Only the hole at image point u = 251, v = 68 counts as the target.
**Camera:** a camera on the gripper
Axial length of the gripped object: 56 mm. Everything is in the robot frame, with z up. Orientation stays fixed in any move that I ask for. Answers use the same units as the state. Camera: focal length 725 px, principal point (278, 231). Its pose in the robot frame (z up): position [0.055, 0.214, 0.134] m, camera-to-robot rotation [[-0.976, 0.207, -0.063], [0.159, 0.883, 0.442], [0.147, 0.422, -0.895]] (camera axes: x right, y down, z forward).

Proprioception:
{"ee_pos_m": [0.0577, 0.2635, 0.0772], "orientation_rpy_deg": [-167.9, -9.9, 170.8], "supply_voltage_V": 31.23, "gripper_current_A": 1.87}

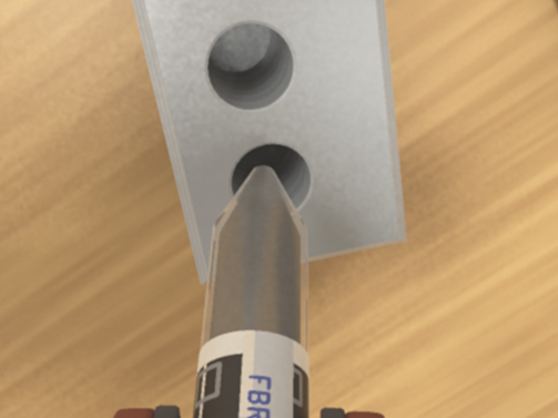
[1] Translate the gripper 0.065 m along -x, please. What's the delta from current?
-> [-0.0650, 0.0000, 0.0000]
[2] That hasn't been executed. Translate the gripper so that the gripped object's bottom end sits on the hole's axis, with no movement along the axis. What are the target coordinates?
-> [0.0559, 0.2528, 0.0772]
